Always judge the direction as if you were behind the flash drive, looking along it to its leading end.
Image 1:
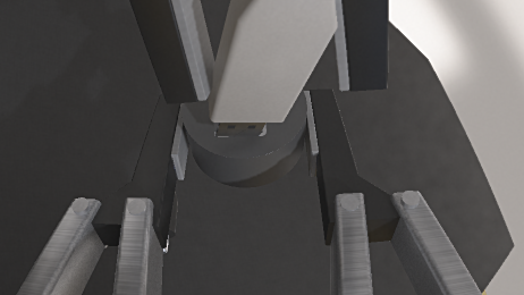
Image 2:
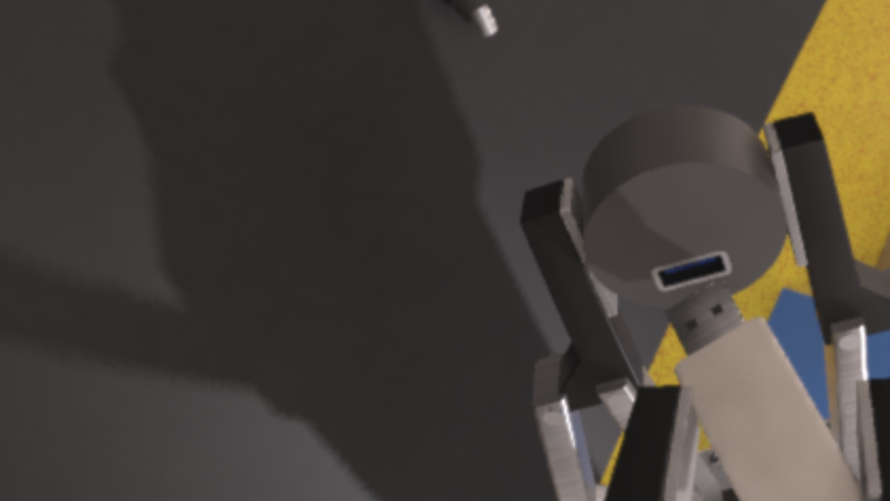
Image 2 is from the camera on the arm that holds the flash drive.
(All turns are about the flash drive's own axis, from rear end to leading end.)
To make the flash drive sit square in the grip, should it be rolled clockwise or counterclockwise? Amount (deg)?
Clockwise, 11.1°
